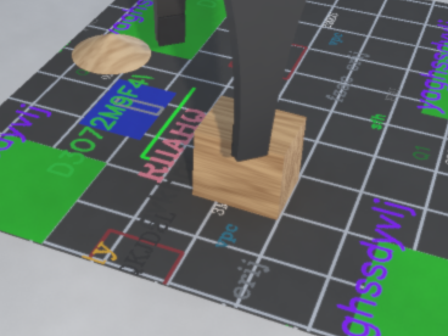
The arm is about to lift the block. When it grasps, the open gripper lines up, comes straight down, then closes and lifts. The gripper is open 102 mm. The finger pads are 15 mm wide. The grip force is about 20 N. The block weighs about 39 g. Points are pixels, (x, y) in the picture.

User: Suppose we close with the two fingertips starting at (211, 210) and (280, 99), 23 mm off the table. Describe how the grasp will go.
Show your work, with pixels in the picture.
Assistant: Way in: clear.
The fingers overlap it by 18 mm from their tips.
Width at the pads: 34 mm
Once gripped, the pads press on it head-on.
Weight: about 39 g
Center of mass: (248, 156), 1 mm horizontally from the middle of where it's gripped
The pads can hold that.
Answer: It's held firmly, and lifts cleanly.
